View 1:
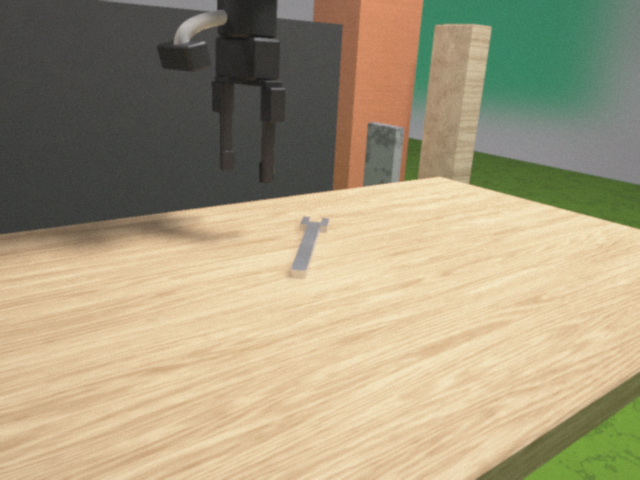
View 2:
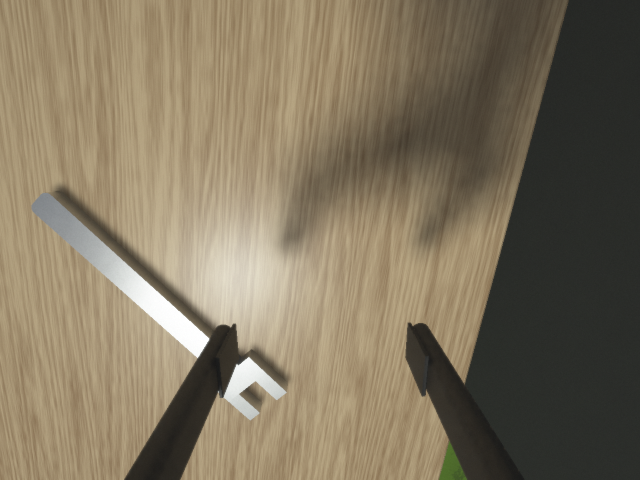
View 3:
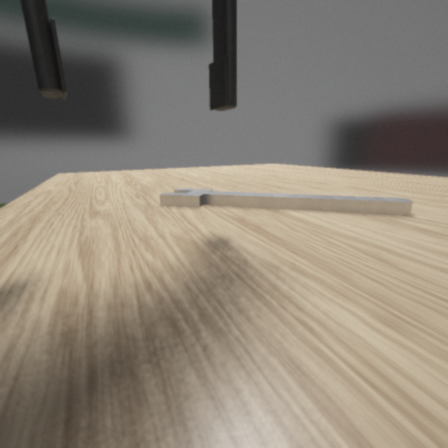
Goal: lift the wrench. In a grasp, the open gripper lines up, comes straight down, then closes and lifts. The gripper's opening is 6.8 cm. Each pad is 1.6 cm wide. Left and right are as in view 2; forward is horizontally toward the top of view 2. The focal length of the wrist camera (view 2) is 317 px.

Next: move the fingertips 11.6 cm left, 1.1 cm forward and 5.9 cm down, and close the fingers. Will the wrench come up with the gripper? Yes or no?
Yes
